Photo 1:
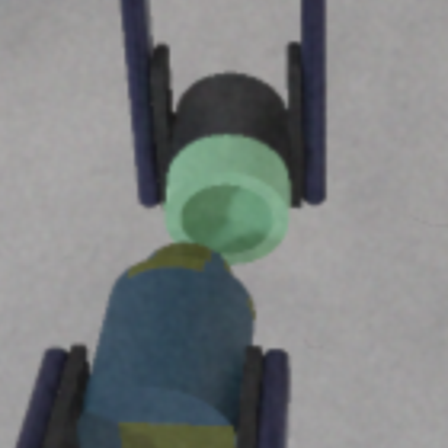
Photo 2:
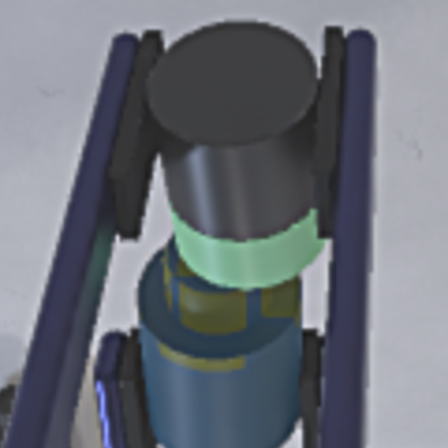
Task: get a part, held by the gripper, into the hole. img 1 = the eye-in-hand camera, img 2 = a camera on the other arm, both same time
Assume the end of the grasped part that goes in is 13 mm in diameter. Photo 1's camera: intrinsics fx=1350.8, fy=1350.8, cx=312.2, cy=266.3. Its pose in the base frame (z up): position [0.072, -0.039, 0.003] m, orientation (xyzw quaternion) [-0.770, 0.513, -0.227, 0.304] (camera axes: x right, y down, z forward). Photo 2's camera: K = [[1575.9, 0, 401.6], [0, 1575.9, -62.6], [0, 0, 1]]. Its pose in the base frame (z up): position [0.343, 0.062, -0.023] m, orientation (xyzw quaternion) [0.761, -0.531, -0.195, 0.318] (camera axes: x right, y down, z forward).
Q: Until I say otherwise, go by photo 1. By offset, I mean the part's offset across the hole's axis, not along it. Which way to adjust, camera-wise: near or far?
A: Near.

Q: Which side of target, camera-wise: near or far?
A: Far.

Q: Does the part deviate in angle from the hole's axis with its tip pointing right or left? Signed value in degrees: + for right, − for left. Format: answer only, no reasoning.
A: 4

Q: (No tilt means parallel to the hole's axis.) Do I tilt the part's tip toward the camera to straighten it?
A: Yes.
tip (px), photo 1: x=188, y=275
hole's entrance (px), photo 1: x=226, y=220
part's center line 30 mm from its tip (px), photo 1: x=158, y=436
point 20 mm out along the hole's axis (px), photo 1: x=221, y=319
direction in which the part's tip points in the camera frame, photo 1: [0.05, -0.66, 0.75]
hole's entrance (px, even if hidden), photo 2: x=253, y=223
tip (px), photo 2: x=218, y=251
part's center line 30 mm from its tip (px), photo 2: x=225, y=398
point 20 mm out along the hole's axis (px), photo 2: x=268, y=324
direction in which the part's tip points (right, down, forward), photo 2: [0.04, -0.77, -0.64]
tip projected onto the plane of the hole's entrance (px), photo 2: x=210, y=205
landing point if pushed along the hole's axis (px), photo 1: x=191, y=233
